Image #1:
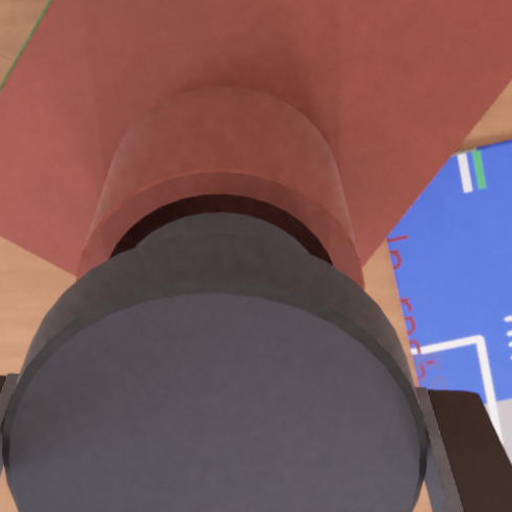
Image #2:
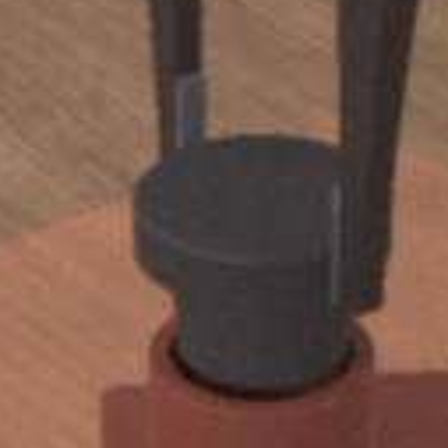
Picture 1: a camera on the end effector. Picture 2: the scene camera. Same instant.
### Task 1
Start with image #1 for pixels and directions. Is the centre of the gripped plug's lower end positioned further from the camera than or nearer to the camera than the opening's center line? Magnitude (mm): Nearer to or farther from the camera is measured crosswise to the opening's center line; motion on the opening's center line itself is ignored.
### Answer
0.0 mm

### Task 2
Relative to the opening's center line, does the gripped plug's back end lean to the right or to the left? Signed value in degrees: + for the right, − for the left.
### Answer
0
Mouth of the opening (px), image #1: (220, 301)
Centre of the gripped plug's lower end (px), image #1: (220, 308)
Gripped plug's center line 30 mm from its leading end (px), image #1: (214, 464)
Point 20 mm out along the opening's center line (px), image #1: (216, 393)
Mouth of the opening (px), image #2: (261, 350)
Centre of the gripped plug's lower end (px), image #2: (262, 341)
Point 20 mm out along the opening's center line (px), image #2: (262, 254)
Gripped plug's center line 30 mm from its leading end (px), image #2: (262, 196)
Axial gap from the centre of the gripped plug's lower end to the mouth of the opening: 1.8 mm
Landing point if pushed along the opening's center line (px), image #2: (262, 350)
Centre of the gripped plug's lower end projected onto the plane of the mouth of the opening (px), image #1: (220, 301)

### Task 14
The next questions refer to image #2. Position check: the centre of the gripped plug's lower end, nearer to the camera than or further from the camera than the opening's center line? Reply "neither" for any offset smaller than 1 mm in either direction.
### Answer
neither
